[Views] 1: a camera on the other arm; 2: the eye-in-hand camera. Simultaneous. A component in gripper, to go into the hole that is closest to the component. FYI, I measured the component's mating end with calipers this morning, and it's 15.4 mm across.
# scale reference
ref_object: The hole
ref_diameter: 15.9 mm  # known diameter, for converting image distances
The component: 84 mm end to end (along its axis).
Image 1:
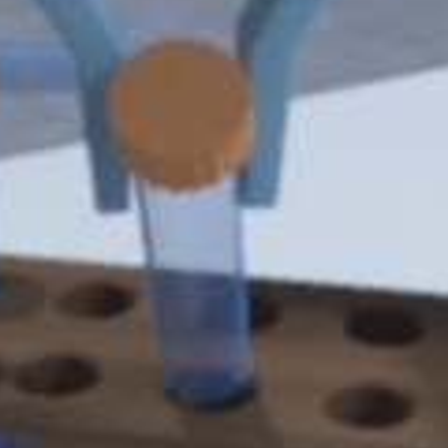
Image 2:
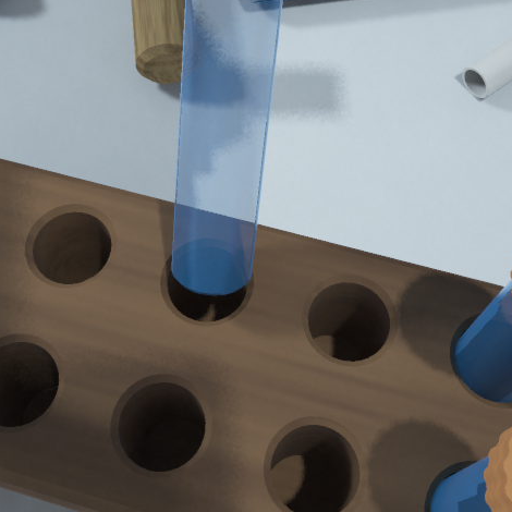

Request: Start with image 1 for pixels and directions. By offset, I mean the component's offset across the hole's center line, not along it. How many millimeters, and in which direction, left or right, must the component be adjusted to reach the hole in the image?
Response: 1.0 mm, right

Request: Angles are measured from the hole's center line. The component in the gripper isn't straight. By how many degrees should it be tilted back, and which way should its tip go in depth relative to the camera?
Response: 34°, tip toward the camera

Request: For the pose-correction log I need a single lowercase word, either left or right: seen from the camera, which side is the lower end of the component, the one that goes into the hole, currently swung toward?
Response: right

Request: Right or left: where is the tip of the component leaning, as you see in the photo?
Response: right

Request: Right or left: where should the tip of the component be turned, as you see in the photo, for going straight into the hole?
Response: left
